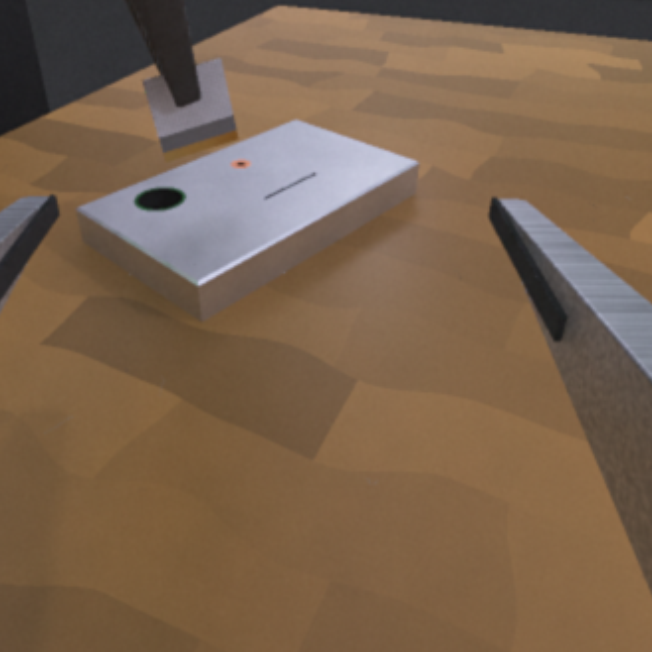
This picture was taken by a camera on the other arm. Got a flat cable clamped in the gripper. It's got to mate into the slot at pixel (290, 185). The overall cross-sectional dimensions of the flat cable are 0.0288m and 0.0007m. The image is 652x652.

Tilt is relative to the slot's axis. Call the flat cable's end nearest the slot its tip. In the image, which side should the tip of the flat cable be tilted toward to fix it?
Left

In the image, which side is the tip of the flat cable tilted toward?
Right

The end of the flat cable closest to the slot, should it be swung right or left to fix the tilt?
It should be swung left.

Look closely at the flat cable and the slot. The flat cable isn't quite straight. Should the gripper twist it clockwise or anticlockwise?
anticlockwise

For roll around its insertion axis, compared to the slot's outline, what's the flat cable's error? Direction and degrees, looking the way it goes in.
Clockwise 23°

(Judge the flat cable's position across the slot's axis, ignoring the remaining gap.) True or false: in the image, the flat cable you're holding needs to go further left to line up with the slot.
False

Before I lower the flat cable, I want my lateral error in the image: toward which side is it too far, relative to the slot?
The left.

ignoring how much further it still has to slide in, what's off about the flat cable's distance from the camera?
it's too close
